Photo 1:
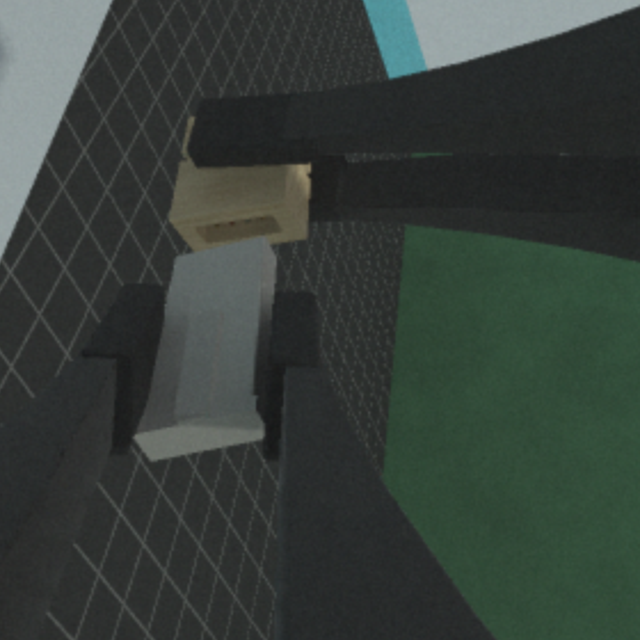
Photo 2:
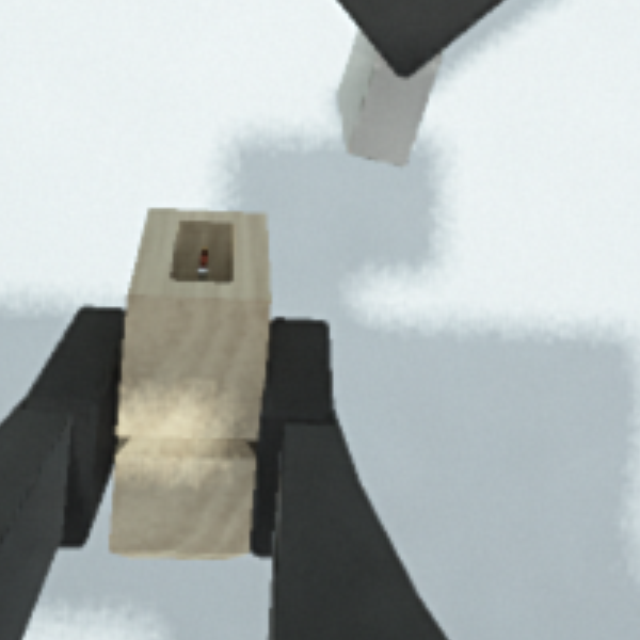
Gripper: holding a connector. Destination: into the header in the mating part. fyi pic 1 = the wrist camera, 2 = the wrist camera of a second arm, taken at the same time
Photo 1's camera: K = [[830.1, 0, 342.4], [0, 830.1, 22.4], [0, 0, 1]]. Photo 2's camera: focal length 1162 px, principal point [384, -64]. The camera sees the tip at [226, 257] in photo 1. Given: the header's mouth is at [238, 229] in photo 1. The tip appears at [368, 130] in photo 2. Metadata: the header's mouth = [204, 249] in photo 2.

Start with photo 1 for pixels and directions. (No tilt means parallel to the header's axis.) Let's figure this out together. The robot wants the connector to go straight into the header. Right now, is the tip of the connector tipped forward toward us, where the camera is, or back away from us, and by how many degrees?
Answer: Back away from us, 13.0 degrees.
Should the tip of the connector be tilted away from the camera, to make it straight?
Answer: No
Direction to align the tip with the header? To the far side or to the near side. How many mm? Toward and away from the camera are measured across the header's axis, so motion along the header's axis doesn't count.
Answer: 14.9 mm to the far side
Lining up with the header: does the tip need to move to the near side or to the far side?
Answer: Far side
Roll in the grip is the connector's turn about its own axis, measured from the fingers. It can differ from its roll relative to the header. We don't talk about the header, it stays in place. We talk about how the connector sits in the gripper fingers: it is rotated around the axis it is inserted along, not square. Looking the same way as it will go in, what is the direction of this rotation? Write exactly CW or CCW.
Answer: CCW
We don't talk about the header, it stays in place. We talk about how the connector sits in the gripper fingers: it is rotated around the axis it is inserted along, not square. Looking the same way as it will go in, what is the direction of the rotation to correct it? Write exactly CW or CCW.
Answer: CW
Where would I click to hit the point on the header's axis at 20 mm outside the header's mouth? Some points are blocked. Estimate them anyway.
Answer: [225, 337]
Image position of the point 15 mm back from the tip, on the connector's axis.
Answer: [215, 338]
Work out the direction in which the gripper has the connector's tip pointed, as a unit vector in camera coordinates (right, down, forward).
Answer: [-0.02, -0.52, 0.85]
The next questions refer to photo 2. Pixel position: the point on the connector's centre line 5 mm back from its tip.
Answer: [385, 80]
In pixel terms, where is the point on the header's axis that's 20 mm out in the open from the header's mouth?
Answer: [220, 44]
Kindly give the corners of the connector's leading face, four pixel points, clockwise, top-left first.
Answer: [335, 94], [388, 109], [406, 170], [345, 154]
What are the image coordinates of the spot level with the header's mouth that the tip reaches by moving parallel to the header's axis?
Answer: [354, 277]
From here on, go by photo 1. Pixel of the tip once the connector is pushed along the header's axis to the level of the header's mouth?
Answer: [236, 181]
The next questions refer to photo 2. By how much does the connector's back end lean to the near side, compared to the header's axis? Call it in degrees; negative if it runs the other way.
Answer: 4.8
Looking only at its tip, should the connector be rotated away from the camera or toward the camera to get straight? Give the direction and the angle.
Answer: Toward the camera, 4.8°
